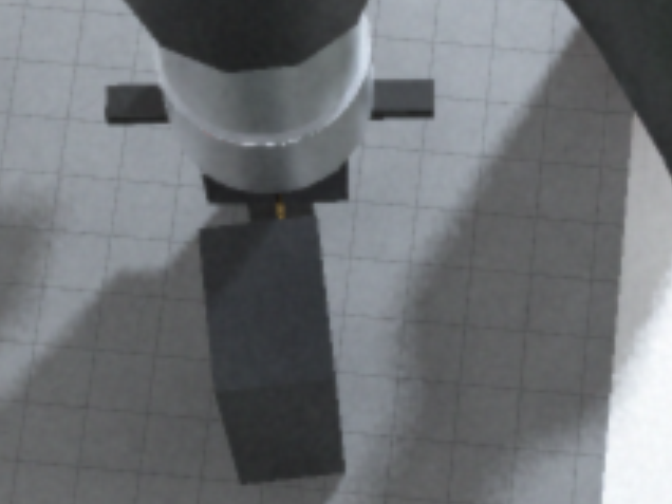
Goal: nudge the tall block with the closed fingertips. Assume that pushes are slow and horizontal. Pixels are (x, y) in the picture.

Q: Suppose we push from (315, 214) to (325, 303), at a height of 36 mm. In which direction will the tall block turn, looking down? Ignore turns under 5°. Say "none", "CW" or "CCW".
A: CW
